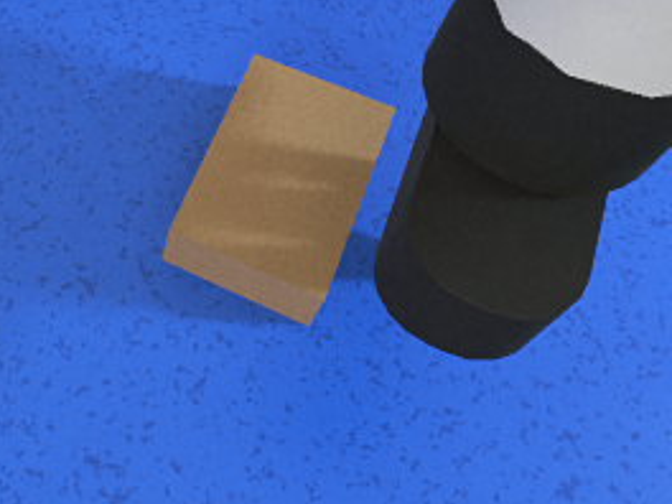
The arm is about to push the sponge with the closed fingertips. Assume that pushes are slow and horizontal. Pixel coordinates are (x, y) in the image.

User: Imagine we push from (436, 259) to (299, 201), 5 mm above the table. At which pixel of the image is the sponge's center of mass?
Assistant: (279, 182)

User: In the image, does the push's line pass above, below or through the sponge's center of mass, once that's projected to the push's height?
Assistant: Through it

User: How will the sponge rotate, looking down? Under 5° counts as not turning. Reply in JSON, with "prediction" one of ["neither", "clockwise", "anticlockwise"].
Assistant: {"prediction": "neither"}
